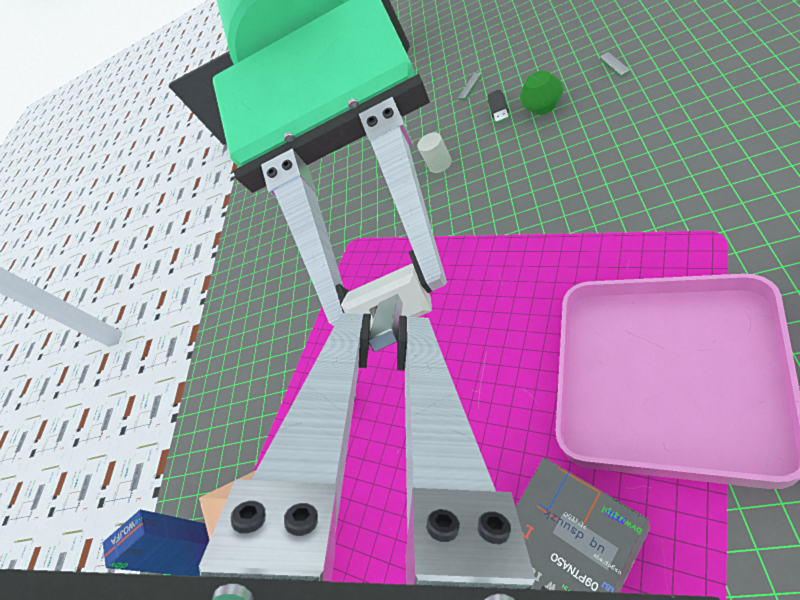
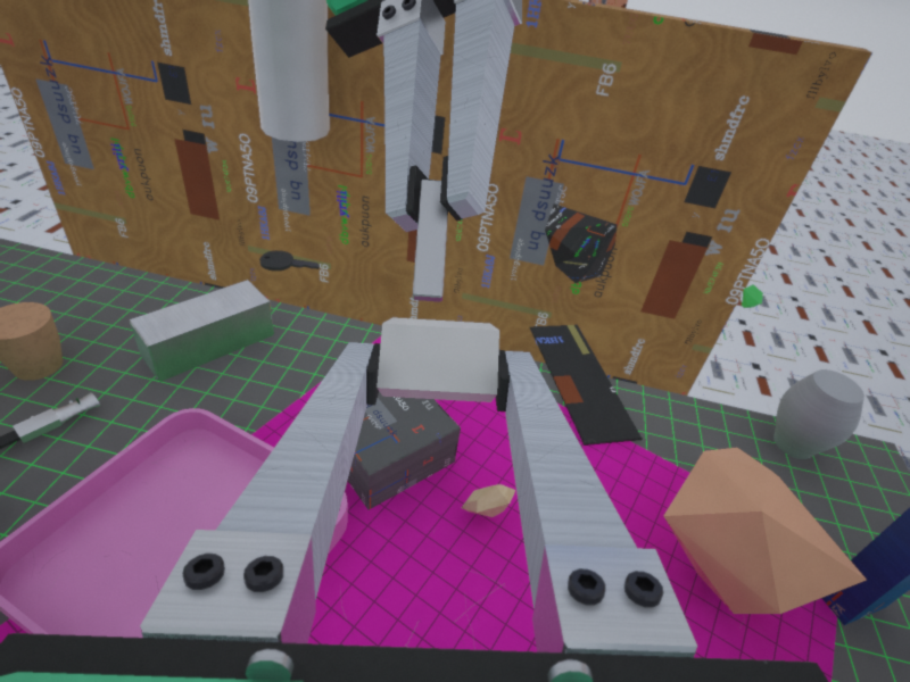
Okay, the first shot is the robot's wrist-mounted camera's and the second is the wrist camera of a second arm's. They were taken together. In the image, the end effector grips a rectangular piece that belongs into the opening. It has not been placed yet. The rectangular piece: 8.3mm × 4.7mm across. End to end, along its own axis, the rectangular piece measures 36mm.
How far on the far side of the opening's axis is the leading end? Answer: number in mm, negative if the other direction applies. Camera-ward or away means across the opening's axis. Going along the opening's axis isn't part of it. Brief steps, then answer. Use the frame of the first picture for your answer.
The first picture: leading end at (390, 303), opening at (382, 311)
The second picture: leading end at (427, 298), opening at (446, 326)
Let g be the gap along the axis, d the offset away from the first picture's camera, and s the offset to the right in the first picture
s ≈ 2.4 mm
In the first picture it looks -3.5 mm out along the axis: 0.33 g + 0.94 d - 0.02 s = -3.5
In the second picture it looks 7.3 mm out along the axis: 0.97 g - 0.2 d - 0.16 s = 7.3
Solving: g = 6.7 mm, d = -6.0 mm
Answer: -6.0
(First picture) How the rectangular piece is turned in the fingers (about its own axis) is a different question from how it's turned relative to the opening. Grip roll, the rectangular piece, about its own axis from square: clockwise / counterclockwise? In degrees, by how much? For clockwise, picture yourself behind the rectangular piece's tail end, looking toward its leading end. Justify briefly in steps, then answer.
Across its leading end, its midline runs from (381, 307) to (399, 299)
Square in the fingers, that would run from (380, 302) to (400, 304)
So it's rolled about 31° counterclockwise
Answer: 31° counterclockwise
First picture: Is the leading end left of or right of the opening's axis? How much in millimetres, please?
2.4 mm right
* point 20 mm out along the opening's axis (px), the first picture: (377, 329)
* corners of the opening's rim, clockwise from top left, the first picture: (368, 309), (389, 300), (396, 312), (374, 321)
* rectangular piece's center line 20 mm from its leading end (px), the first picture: (386, 322)
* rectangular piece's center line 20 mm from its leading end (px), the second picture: (432, 232)
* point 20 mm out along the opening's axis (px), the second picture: (450, 259)
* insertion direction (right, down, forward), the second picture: [-0.05, 0.97, -0.25]
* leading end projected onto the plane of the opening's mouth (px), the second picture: (425, 322)
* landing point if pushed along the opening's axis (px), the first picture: (391, 298)
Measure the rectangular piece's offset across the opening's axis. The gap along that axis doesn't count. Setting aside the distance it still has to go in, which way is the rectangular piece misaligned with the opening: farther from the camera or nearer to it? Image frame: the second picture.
Nearer
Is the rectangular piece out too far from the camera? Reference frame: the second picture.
No
